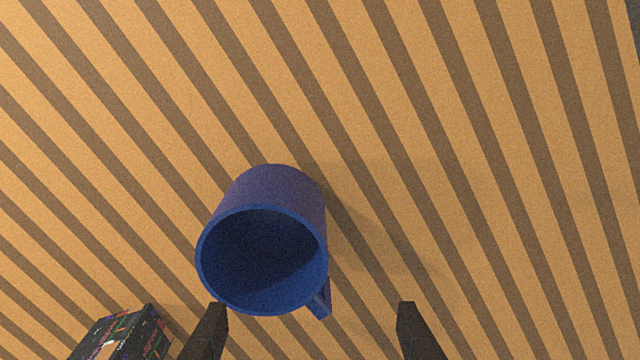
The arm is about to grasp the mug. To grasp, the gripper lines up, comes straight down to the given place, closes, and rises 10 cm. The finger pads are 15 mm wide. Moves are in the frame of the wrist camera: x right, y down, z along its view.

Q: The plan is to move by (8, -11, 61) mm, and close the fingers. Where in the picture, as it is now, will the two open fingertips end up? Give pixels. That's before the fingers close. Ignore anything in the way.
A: (265, 260) and (387, 260)

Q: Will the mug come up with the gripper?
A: Yes.

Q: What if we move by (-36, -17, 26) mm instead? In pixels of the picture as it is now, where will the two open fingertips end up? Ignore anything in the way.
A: (175, 265) and (320, 264)

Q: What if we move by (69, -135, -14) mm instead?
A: (381, 10) and (565, 12)
